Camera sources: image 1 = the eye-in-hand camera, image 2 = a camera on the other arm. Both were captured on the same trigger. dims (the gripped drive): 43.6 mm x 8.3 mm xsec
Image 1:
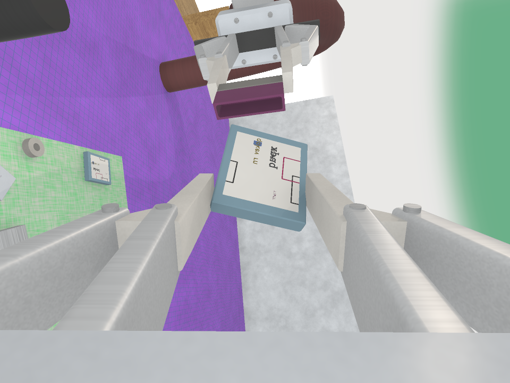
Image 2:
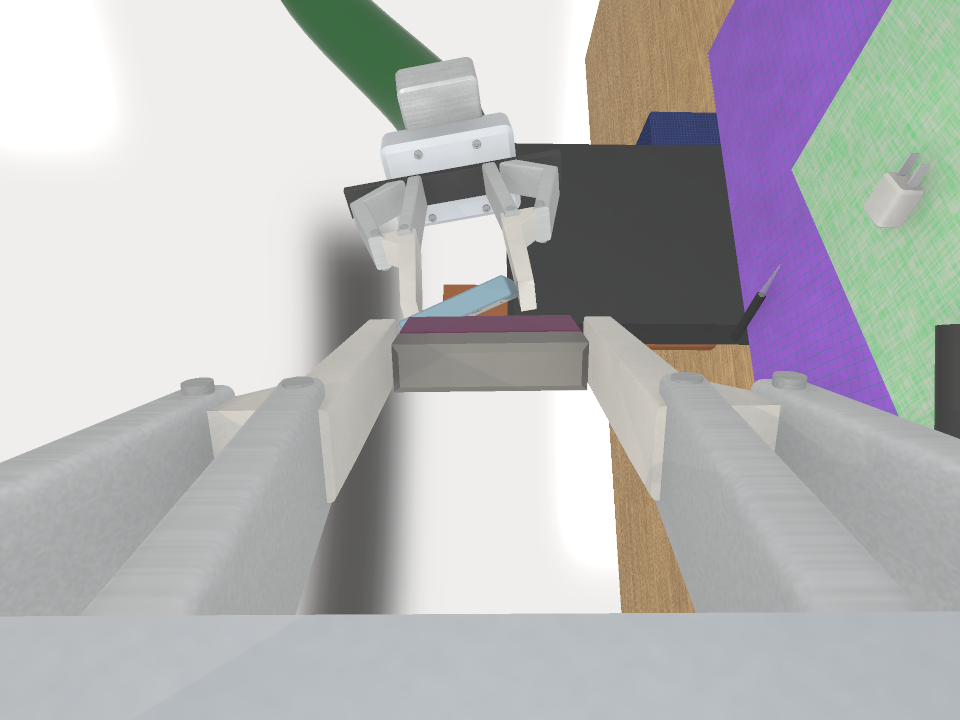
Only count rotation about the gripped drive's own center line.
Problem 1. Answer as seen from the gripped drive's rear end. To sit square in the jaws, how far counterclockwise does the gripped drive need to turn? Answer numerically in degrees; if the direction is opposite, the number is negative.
14
